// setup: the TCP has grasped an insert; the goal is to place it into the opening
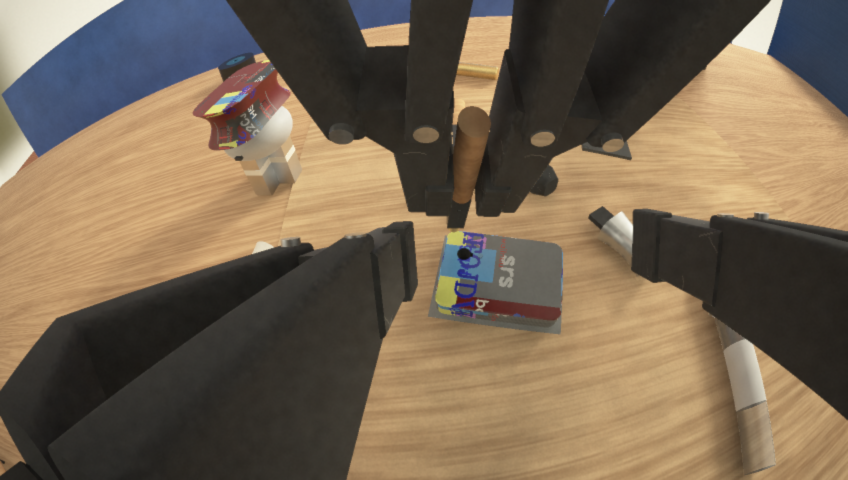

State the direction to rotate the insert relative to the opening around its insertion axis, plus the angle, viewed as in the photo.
clockwise, 11.3°
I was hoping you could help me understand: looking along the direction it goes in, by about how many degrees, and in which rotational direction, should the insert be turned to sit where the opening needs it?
11.3° clockwise
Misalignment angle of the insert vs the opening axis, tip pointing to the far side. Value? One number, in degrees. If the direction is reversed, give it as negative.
11.9
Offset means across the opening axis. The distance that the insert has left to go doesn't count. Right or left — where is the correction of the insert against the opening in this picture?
Right
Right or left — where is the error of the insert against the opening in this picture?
Left
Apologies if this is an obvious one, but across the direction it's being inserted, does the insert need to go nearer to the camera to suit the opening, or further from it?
nearer
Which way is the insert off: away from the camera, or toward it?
away
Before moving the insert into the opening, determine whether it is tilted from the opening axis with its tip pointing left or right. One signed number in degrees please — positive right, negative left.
-5.7
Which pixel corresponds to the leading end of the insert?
(453, 226)
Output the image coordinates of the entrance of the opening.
(464, 253)
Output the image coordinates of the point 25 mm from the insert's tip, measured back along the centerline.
(459, 195)
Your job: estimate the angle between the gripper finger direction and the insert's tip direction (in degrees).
0.0
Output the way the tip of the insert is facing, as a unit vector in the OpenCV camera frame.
[0.00, 0.35, 0.94]
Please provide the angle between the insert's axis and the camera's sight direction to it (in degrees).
23.0
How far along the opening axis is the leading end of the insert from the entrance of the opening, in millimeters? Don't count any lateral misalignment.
7.6 mm
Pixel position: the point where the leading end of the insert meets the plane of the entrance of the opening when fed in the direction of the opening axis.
(453, 237)
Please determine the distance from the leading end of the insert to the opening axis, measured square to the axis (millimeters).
8.2
